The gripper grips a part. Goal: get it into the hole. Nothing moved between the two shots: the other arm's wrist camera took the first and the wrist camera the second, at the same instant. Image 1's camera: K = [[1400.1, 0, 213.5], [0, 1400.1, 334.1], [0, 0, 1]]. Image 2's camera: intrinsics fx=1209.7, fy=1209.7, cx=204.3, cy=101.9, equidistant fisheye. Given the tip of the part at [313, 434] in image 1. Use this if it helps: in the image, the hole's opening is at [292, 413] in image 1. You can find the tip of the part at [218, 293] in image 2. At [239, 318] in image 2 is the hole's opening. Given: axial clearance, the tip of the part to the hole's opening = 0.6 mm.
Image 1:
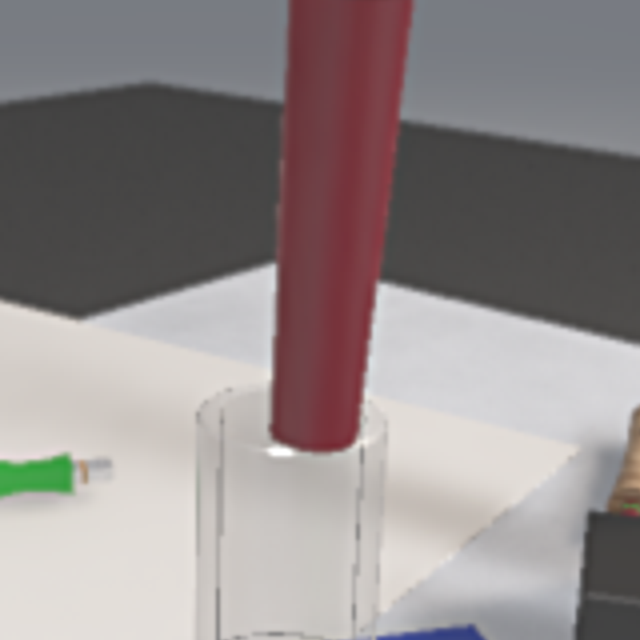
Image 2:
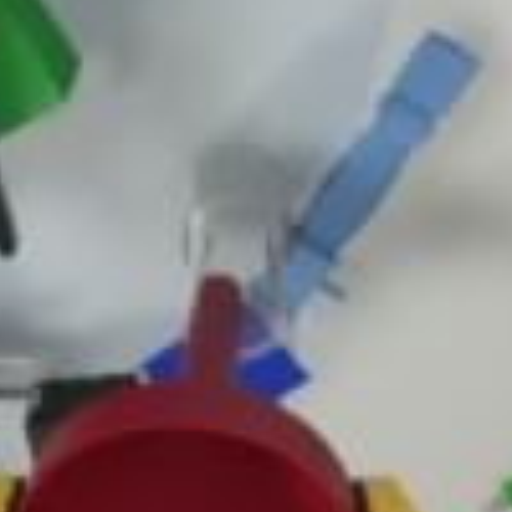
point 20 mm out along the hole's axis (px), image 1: [298, 227]
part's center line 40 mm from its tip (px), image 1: [348, 27]
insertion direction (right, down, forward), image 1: [-0.01, 0.95, 0.32]
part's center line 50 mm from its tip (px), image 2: [200, 436]
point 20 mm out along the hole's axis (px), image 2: [241, 371]
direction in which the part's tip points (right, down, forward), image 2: [0.07, -0.31, 0.95]
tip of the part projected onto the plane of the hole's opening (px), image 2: [218, 292]
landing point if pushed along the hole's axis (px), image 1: [313, 439]
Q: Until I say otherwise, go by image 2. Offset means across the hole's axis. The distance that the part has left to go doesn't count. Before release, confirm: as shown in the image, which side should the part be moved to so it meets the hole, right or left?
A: Right
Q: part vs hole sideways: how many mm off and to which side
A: 4.2 mm, left
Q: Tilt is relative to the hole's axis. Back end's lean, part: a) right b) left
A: b
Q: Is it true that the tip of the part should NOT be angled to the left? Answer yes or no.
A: no
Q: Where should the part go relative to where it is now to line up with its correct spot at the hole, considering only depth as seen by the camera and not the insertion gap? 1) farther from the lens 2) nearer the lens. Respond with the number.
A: 1
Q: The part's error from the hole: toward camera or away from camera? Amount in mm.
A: Toward camera, 5.8 mm.
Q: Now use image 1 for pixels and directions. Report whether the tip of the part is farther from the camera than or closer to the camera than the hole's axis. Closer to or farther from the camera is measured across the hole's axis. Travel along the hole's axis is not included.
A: closer
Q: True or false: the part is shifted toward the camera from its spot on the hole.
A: True
